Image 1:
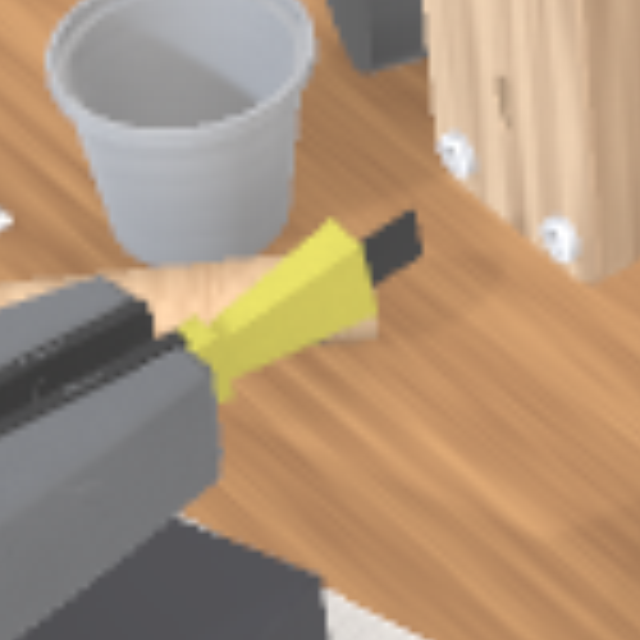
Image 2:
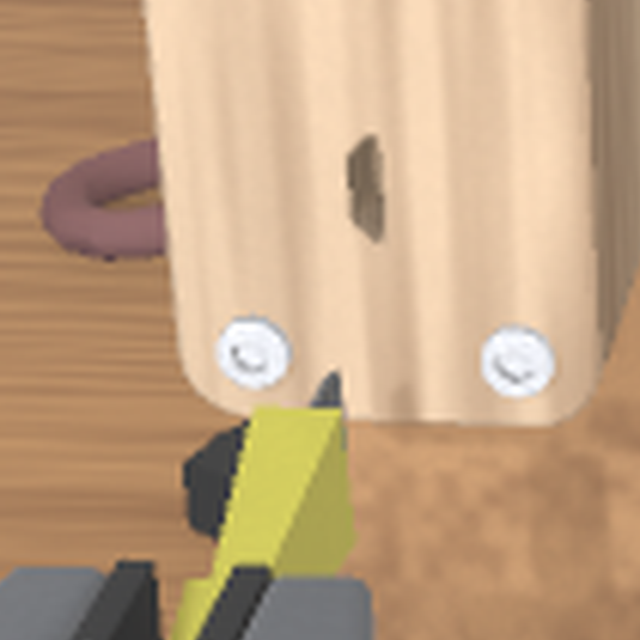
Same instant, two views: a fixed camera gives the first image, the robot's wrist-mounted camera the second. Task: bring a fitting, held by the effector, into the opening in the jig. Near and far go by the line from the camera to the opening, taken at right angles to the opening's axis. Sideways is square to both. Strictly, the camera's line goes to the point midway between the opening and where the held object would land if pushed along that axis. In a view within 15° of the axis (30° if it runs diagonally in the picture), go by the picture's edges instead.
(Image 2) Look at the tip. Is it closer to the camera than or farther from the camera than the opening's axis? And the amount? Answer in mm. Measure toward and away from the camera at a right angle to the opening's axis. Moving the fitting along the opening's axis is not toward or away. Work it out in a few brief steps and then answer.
Image 2: tip at (333, 410), opening at (364, 190)
Image 1: tip at (415, 228), opening at (501, 102)
Let g be the gap along the axis, d the offset away from image 2's camera, and s the offset to the right in image 2
s ≈ 4.9 mm
In image 2 it looks 13.5 mm out along the axis: 0.42 g + 0.91 d - 0.02 s = 13.5
In image 1 it looks 14.2 mm out along the axis: 0.9 g + 0.42 d - 0.13 s = 14.2
Solving: g = 12.1 mm, d = 9.3 mm
Answer: Farther, 9.3 mm
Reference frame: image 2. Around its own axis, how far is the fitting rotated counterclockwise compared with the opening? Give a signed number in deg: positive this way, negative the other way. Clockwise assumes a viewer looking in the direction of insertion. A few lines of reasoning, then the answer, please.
Across its tip, its midline runs from (322, 409) to (344, 410)
Matched to the opening, that would run from (322, 409) to (344, 410)
So it's rolled about 0°
Answer: 0
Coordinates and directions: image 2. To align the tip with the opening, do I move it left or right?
Left
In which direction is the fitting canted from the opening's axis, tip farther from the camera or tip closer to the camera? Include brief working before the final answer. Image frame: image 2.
Tip at (333, 410)
10 mm back along its center line: (297, 494)
If it were straight, that would be at (299, 477)
The difference has a component of 16.3 px farther from the camera
At about 13.9 px/mm, that's 16.3 / 13.9 = 1.2 mm
Its rear end leans asin(1.2 / 10) = 7° that way, so its tip points closer to the camera
Answer: Closer
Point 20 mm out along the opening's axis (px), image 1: (347, 183)
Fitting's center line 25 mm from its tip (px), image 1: (221, 351)
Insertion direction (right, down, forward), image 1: [0.82, -0.36, 0.44]
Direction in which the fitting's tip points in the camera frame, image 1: [0.82, -0.45, 0.36]
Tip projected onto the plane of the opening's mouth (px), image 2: (371, 336)
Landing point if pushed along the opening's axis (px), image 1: (507, 179)
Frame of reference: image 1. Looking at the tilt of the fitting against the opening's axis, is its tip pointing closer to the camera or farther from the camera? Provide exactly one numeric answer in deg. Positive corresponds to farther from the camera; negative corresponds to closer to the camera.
-6
